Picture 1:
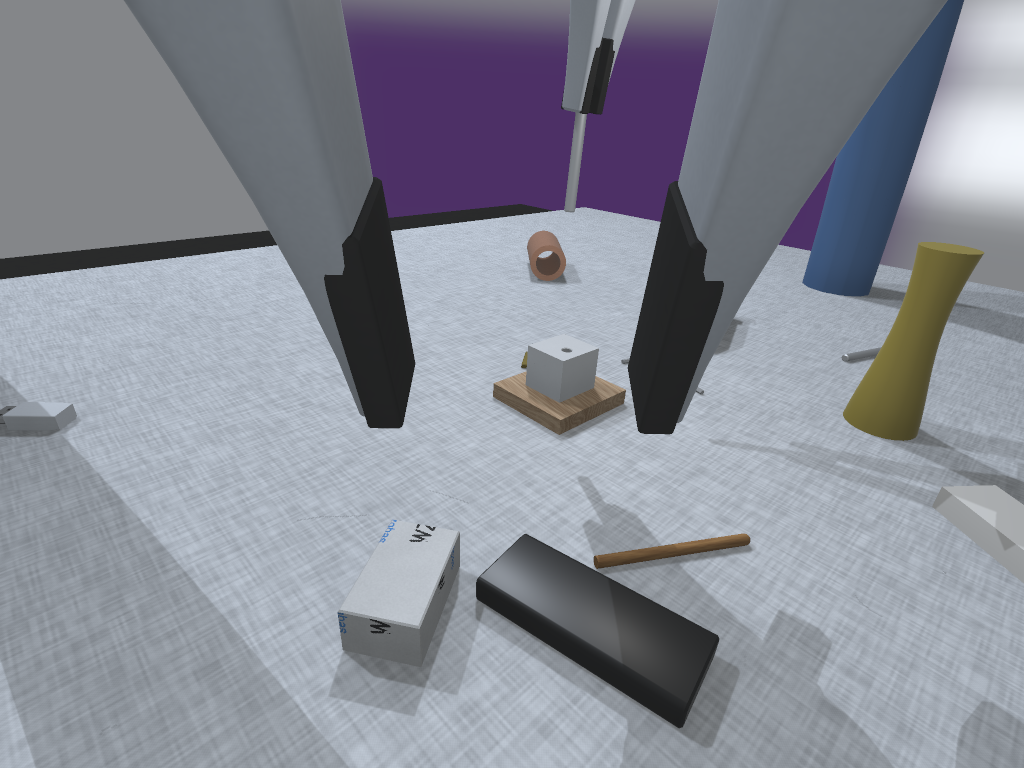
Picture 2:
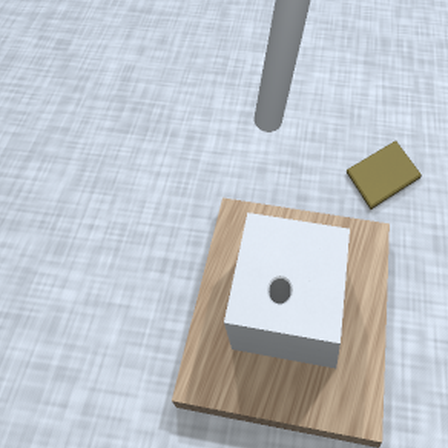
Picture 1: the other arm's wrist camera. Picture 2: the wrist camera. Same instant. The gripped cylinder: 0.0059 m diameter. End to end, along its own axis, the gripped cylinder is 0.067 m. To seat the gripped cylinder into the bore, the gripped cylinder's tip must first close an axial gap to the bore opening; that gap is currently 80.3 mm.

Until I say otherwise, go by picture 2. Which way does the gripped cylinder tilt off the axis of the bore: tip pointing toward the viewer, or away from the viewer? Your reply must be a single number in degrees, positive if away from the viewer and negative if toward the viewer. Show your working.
Tip at [267, 121]
30 mm back along its center line: [288, 21]
If it were straight, that would be at [261, 28]
The difference has a component of 6.2 px away from the viewer
At about 4.58 px/mm, that's 6.2 / 4.58 = 1.4 mm
Its top leans asin(1.4 / 30) = 3° that way, so its tip points toward the viewer
=> -3

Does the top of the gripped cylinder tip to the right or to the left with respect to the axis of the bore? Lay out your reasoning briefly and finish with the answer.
Tip at [267, 121]
30 mm back along its center line: [288, 21]
If it were straight, that would be at [261, 28]
The difference has a component of 28.1 px to the right
At about 5.78 px/mm, that's 28.1 / 5.78 = 4.9 mm
Its top leans asin(4.9 / 30) = 9° that way, so its tip points to the left
=> right

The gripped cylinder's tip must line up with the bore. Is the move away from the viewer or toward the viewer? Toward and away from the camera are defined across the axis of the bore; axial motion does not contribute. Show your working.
Picture 2: tip at [267, 121], bore at [279, 290]
Picture 1: tip at [569, 212], bore at [567, 350]
Let g be the gap along the axis, d the offset away from picture 2's camera, and s the offset to the right in picture 2
s ≈ 0.1 mm
In picture 2 it looks 29.2 mm out along the axis: 0.28 g + 0.96 d = 29.2
In picture 1 it looks 75.2 mm out along the axis: 0.92 g + 0.16 d + 0.35 s = 75.2
Solving: g = 80.5 mm, d = 6.9 mm
=> toward
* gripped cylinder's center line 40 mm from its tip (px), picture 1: [578, 132]
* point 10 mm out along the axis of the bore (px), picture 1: [568, 334]
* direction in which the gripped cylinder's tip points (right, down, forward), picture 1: [-0.09, 0.95, 0.30]
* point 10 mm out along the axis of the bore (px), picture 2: [279, 278]
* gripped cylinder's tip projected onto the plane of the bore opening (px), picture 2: [278, 264]
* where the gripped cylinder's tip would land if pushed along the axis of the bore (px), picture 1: [557, 347]
